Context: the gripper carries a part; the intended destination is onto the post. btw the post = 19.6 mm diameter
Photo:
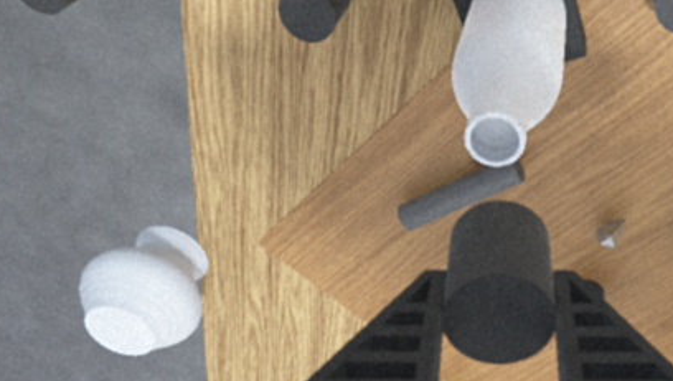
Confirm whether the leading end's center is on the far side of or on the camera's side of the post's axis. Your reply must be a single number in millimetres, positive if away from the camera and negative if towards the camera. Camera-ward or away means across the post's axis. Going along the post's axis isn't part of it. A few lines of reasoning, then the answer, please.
Leading end at [499, 243], post at [494, 140]
Gap along the axis ≈ 67.2 mm
Pushed straight on, it lands at [519, 110]
Its miss has a component of 33.7 px towards the camera
Scale that way ≈ 2.86 px/mm
Offset = 33.7 / 2.86 = 11.8 mm
Answer: -11.8
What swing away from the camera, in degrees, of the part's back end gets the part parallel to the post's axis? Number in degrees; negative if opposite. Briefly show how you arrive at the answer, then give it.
If it were straight, the part would be seen about 38° from end-on
It's seen about 33° from end-on
Its back end leans 38 - 33 = 5° towards the camera, so its leading end points away from the camera
Answer: 5
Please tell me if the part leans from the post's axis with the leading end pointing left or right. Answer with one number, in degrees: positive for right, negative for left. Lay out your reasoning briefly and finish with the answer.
Leading end at [499, 243]
20 mm back along its center line: [499, 293]
If it were straight, that would be at [491, 298]
The difference has a component of 6.8 px right
At about 4.54 px/mm, that's 6.8 / 4.54 = 1.5 mm
Its back end leans asin(1.5 / 20) = 4° that way, so its leading end points left
Answer: -4
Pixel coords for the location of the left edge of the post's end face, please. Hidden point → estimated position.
[464, 135]
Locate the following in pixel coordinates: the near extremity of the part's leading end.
[507, 200]
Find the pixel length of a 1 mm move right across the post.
3.1
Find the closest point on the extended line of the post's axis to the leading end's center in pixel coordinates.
[469, 275]
